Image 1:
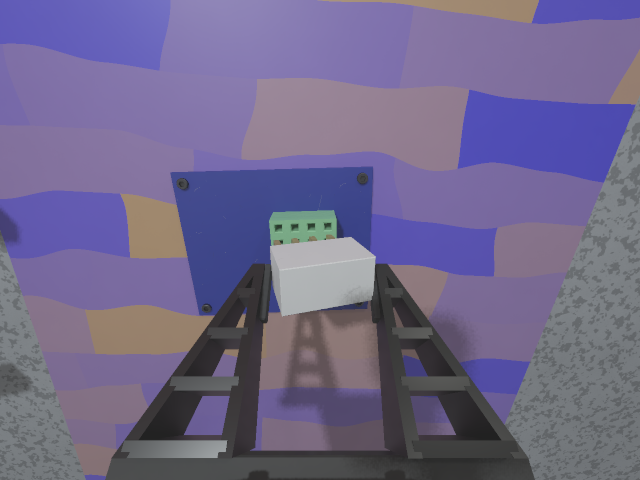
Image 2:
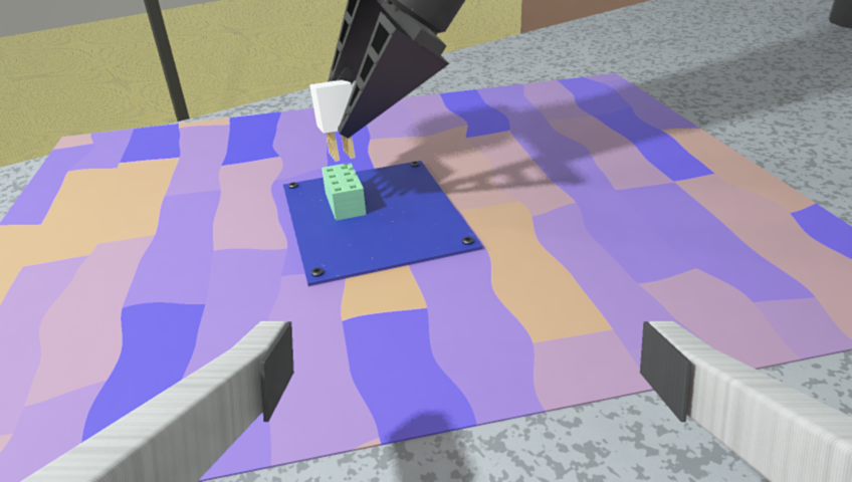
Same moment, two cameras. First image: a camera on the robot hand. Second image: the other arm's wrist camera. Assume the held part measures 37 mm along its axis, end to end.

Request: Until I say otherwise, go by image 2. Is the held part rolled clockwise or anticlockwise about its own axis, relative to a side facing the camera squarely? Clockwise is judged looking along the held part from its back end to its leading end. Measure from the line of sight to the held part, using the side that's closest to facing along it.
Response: anticlockwise
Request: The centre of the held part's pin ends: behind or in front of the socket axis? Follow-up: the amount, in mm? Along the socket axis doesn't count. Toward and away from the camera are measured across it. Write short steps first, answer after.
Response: Image 2: leading end at (341, 155), socket at (341, 177)
Image 1: leading end at (303, 248), socket at (303, 235)
Let g be the gap along the axis, d the offset away from image 2's camera, and s the offset to the right in image 2
s ≈ 1.5 mm
In image 2 it looks 11.3 mm out along the axis: 0.89 g + 0.45 d = 11.3
In image 1 it looks 0.3 mm across the axis (right is positive): 1.0 d - 0.02 s = 0.3
Solving: g = 12.5 mm, d = 0.3 mm
Final answer: behind, 0.3 mm
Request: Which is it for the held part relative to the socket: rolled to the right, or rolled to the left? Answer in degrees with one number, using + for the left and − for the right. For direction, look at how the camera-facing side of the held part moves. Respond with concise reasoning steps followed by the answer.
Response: Across its leading end, its midline runs from (332, 157) to (351, 154)
Matched to the socket, that would run from (332, 157) to (351, 153)
So it's rolled about 1° to the left
Final answer: 1
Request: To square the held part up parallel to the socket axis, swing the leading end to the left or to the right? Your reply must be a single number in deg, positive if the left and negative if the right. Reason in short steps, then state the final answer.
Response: Leading end at (341, 155)
30 mm back along its center line: (331, 97)
If it were straight, that would be at (334, 100)
The difference has a component of 2.7 px to the left
At about 2.01 px/mm, that's 2.7 / 2.01 = 1.3 mm
Its back end leans asin(1.3 / 30) = 2° that way, so its leading end points to the right
Final answer: 2
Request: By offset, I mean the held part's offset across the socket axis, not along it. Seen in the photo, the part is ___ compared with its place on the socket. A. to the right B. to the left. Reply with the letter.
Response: A
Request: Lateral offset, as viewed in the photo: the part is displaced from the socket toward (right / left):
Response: Right
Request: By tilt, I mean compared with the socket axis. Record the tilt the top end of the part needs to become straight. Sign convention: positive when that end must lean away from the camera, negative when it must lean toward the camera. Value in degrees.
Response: -15°
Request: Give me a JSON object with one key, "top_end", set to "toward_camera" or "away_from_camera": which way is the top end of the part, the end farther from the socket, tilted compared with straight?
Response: {"top_end": "away_from_camera"}
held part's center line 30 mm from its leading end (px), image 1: (323, 277)
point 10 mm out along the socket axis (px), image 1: (303, 242)
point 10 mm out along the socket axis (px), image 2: (339, 160)
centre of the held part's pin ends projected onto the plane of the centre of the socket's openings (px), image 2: (344, 177)
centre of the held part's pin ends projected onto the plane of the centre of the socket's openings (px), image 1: (303, 238)
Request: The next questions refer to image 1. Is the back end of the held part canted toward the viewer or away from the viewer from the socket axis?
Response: toward
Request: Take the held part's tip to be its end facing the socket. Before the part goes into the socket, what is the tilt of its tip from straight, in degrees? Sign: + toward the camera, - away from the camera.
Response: -2°
